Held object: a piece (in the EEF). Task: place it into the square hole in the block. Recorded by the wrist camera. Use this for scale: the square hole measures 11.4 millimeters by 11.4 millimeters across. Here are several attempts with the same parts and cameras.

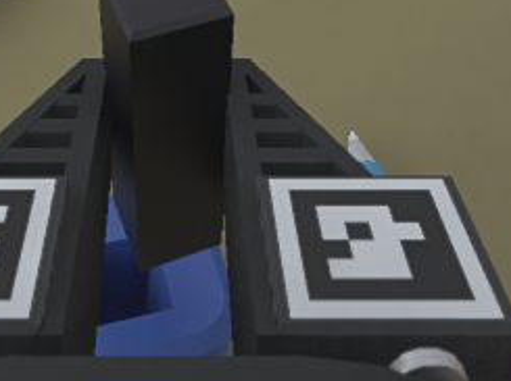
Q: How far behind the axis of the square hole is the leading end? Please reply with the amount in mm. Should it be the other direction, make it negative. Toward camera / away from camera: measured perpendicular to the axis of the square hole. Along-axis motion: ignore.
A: +1.8
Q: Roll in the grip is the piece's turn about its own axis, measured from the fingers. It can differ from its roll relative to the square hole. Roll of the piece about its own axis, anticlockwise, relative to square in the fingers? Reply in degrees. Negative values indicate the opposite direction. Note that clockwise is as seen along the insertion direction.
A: +20
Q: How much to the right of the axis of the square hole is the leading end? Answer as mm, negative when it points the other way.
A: +5.2
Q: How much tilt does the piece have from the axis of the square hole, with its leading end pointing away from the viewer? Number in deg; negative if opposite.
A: 0
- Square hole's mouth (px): (123, 278)

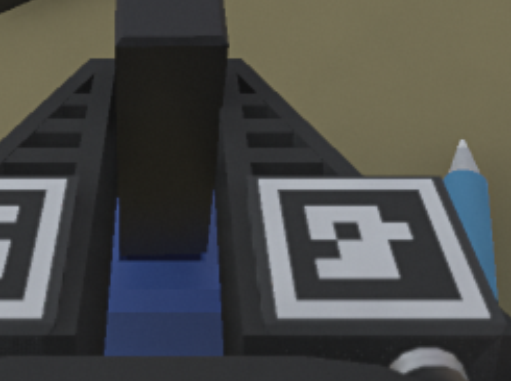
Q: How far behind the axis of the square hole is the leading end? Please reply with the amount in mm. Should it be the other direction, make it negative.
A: -1.4
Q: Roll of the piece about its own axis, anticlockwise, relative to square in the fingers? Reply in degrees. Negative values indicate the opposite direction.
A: +3
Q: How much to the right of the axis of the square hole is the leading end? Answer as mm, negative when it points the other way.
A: 0.0
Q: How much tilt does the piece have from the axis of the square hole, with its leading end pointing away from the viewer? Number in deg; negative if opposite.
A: +4
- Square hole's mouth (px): (162, 222)

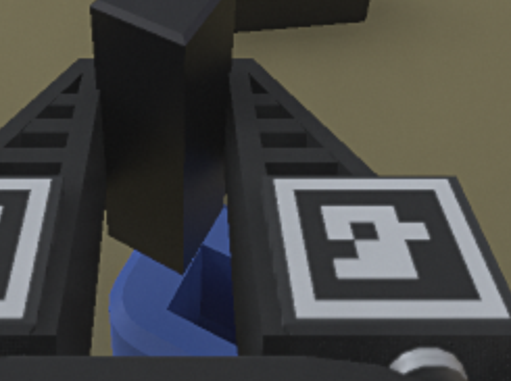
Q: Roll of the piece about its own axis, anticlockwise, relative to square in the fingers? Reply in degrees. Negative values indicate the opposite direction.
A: -30
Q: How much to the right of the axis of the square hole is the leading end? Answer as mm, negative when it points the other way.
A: -7.6
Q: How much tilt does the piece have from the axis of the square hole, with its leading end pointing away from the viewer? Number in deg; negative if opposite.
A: 0
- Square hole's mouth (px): (220, 293)

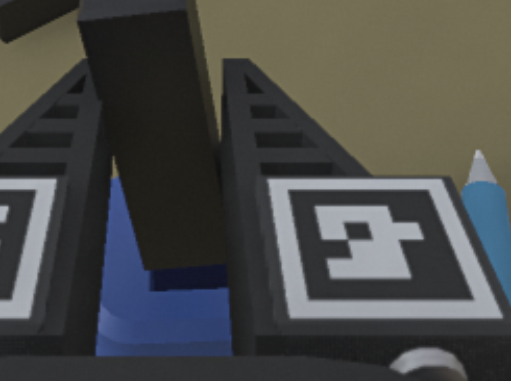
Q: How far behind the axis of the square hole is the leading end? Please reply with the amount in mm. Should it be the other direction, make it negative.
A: -2.7
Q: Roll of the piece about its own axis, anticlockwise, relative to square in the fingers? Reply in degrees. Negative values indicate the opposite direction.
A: 0
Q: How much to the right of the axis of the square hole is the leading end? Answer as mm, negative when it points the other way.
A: -0.1
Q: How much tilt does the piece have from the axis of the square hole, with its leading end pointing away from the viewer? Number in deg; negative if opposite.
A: -5
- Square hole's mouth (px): (190, 250)

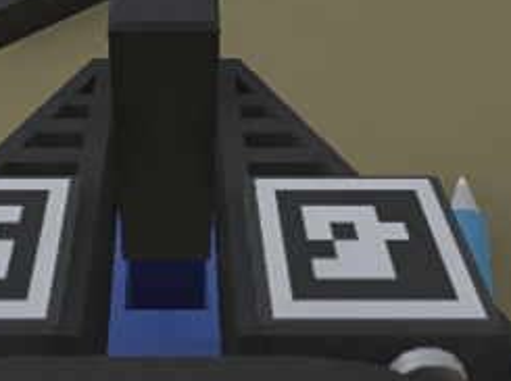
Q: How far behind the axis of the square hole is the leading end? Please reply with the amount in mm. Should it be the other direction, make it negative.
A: 0.0
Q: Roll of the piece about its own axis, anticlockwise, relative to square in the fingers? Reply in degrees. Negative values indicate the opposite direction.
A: 0
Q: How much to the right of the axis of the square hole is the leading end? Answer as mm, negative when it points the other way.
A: 0.0
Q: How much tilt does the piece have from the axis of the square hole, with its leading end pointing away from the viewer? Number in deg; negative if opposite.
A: 0
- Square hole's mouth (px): (167, 269)

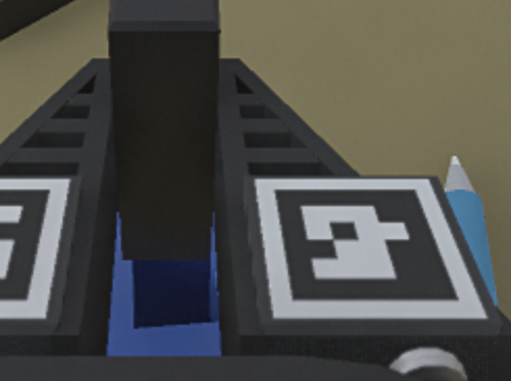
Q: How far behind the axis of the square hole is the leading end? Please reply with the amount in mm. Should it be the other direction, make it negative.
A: +2.7
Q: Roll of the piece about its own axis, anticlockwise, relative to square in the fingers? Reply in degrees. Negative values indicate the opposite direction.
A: 0
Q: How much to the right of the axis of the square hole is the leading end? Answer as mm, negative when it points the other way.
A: -0.7
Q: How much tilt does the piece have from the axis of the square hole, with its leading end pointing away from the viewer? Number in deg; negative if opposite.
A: -3
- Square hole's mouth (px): (174, 282)

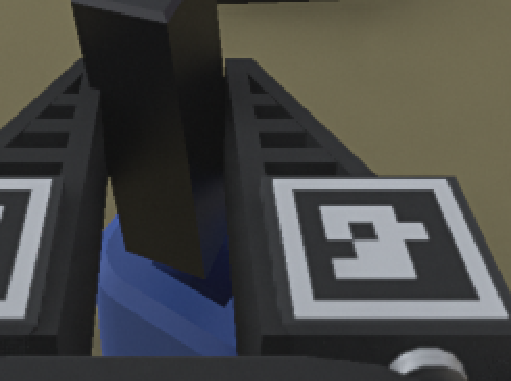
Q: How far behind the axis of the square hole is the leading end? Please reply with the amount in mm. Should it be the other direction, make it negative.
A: -2.0
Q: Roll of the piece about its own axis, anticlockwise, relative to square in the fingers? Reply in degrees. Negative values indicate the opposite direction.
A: -25
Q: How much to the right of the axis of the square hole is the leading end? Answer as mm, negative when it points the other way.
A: -3.4
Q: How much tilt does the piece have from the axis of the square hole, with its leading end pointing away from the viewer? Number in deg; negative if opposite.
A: -4
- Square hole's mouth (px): (209, 252)

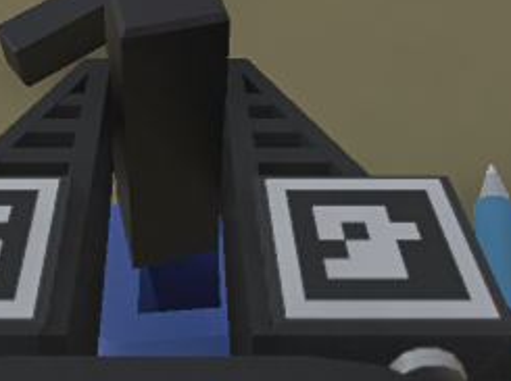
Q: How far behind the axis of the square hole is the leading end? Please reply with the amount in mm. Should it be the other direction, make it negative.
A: -1.4
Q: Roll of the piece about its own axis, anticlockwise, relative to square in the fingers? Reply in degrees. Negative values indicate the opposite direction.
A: +14
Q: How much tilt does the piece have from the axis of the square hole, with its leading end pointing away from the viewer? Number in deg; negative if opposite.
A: +5
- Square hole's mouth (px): (179, 272)
